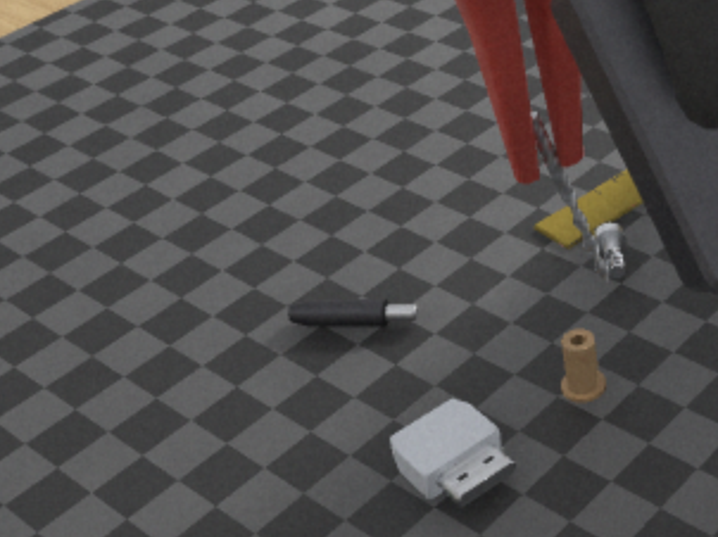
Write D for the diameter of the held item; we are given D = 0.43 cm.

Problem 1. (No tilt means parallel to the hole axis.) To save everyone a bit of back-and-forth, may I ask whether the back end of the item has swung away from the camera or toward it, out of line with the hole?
Toward
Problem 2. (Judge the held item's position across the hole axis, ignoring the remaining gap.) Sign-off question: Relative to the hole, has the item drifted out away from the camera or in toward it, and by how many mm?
Out away from the camera, 7 mm
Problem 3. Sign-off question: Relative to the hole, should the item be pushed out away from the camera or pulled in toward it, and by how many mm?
In toward the camera, 7 mm
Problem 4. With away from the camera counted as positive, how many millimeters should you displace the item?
-7 mm
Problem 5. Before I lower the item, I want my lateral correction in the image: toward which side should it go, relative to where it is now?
The left.
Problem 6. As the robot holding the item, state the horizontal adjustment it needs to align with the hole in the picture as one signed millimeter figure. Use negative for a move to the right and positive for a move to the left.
+11 mm
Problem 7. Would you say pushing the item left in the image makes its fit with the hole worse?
No
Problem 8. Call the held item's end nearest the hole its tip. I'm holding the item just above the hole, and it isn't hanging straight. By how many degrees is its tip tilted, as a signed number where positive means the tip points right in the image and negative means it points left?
13°
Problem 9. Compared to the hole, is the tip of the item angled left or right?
Right.
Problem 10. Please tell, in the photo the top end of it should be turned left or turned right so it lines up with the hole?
right
